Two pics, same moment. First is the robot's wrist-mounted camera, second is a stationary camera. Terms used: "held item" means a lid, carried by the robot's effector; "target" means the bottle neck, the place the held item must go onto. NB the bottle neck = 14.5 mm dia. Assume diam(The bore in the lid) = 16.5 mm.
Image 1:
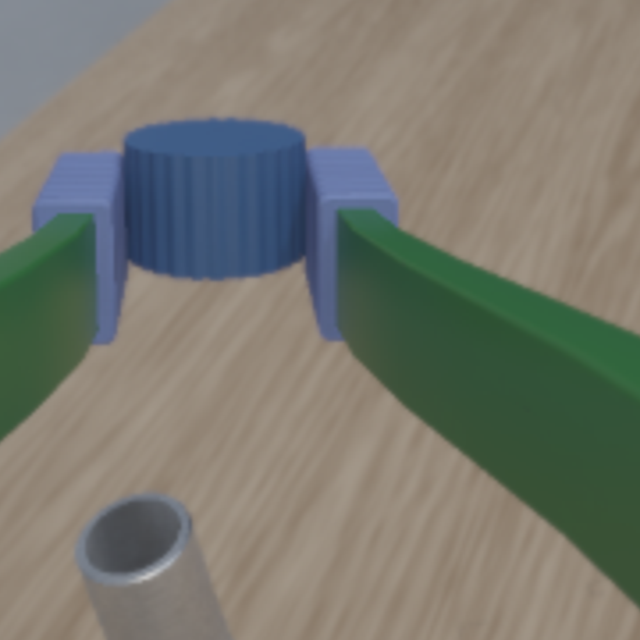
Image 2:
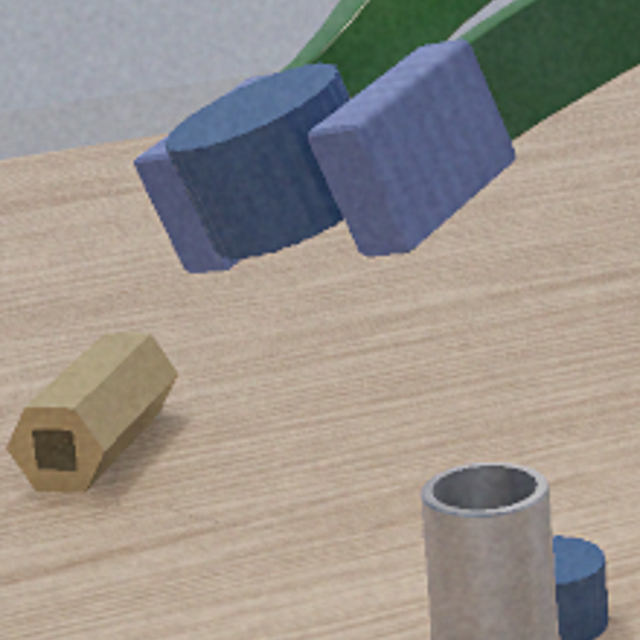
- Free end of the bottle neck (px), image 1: [132, 535]
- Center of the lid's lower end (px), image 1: [216, 251]
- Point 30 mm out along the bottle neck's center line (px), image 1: [60, 330]
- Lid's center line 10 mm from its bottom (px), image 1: [214, 165]
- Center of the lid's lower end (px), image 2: [300, 213]
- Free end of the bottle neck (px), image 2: [484, 487]
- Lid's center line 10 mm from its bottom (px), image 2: [263, 133]
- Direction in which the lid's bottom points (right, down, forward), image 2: [0.38, 0.87, 0.31]
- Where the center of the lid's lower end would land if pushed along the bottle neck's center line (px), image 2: [324, 475]
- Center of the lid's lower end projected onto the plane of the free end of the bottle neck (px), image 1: [277, 466]

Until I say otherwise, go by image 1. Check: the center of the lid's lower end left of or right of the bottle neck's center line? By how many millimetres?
19.2 mm right

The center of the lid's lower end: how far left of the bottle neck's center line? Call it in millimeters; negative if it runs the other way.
-19.2

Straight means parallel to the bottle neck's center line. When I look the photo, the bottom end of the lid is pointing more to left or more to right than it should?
left

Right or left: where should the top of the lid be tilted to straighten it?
left

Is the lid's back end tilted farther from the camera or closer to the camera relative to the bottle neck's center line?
Farther

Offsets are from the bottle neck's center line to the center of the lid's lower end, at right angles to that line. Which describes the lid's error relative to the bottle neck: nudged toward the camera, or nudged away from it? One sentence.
It's nudged away from the camera.
